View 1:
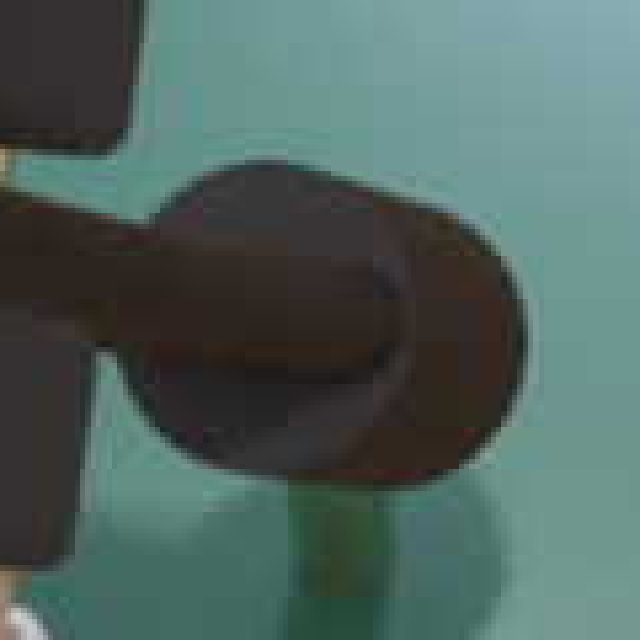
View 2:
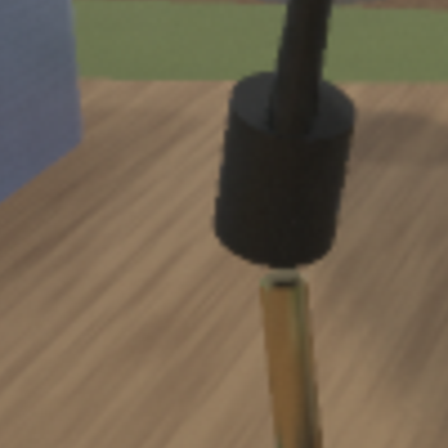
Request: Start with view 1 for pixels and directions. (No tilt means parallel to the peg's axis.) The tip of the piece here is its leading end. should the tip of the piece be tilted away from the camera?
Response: no
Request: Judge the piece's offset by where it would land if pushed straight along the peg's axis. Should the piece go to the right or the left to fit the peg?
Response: It should go to the left.
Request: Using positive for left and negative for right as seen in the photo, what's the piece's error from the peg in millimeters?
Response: -3.1 mm
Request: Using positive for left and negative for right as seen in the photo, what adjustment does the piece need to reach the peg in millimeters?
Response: +3.1 mm
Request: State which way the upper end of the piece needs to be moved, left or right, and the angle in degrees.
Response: Right, 18 degrees
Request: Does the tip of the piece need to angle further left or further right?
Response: Further left
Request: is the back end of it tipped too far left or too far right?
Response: left
